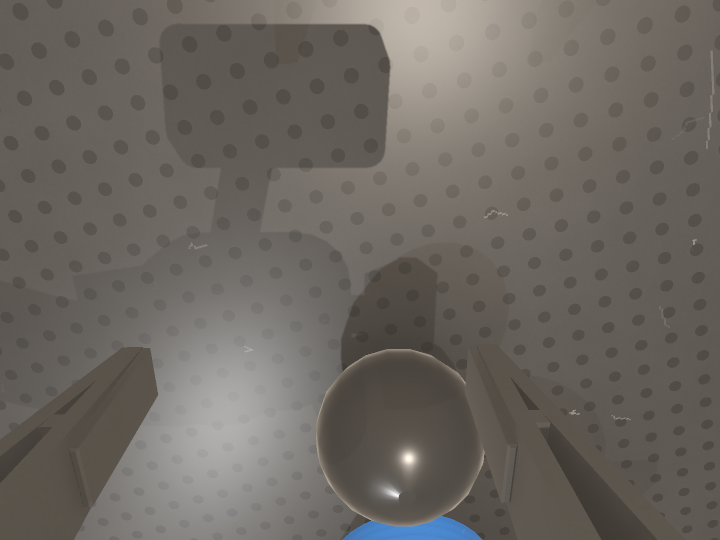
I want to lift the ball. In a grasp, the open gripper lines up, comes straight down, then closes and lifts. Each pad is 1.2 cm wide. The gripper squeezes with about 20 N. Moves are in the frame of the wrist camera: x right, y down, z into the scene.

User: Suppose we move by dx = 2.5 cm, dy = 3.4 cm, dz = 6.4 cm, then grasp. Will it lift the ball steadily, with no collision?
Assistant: Yes.

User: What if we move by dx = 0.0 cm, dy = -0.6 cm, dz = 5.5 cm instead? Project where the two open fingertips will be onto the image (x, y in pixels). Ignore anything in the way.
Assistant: [222, 317] and [431, 315]

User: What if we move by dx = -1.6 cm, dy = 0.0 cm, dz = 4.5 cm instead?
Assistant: [160, 342] and [383, 340]

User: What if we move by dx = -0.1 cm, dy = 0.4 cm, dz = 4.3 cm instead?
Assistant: [208, 357] and [433, 355]

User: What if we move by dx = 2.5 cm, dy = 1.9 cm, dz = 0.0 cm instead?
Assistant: [271, 459] and [581, 456]

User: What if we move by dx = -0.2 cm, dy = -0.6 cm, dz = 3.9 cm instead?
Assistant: [201, 323] and [433, 321]

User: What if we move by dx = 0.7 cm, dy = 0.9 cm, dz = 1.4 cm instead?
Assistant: [205, 400] and [482, 397]

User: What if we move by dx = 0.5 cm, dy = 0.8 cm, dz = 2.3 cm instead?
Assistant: [210, 385] and [468, 383]

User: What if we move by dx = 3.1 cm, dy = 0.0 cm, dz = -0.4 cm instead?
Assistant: [299, 374] and [621, 372]
